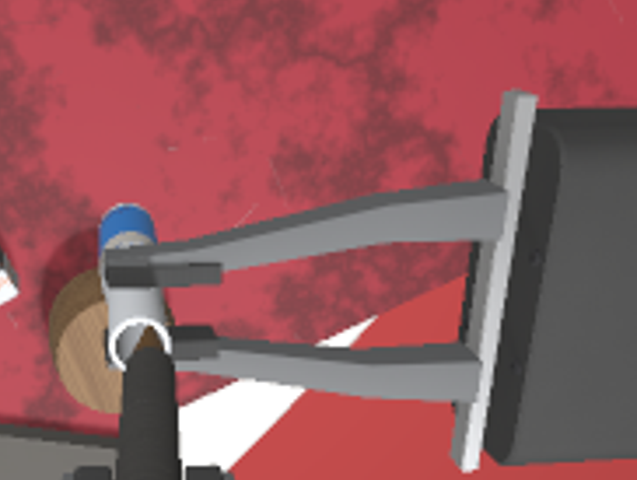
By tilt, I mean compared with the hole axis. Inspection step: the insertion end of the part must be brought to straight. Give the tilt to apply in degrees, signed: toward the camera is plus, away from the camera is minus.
4°
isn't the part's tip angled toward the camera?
no
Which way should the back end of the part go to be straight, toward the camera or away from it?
Away from the camera, by 4°.
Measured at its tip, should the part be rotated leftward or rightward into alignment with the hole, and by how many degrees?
Leftward, 2°
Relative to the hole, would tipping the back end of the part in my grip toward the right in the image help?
Yes
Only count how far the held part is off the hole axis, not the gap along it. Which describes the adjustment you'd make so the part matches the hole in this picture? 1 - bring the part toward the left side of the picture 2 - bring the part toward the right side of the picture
1
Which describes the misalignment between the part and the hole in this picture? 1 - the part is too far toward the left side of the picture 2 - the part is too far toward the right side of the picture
2
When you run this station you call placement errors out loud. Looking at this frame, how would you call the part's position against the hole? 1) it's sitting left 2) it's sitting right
2
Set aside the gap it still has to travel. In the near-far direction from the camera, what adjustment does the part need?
Move it farther from the camera.
